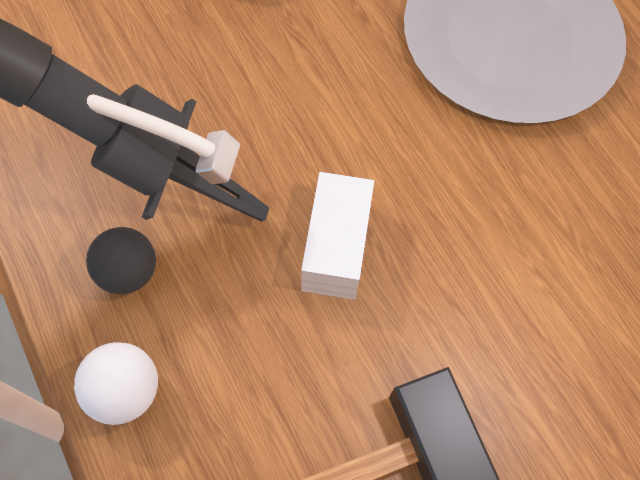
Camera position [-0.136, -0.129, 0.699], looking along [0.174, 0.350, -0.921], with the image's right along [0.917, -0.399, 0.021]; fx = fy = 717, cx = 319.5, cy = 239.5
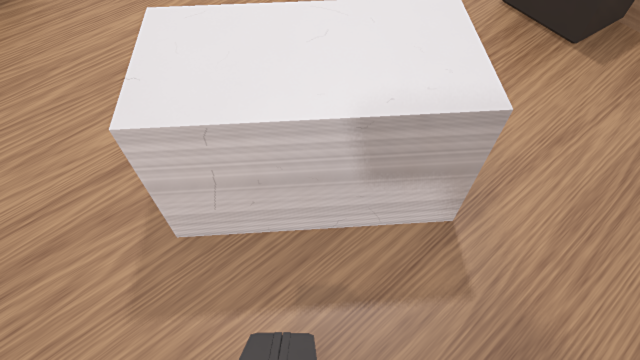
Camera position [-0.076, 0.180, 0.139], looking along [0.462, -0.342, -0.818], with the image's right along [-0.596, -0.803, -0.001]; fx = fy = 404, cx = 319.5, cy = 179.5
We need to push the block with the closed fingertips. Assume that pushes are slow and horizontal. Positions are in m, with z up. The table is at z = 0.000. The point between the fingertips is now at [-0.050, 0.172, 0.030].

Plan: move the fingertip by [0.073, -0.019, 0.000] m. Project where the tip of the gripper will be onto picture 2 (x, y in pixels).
[215, 136]

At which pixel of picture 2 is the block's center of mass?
[311, 122]

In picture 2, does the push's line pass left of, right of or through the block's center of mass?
Left of it

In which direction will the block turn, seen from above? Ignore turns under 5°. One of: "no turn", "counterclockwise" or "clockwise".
clockwise

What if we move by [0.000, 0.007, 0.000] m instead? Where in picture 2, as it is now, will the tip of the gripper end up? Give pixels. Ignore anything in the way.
[259, 358]
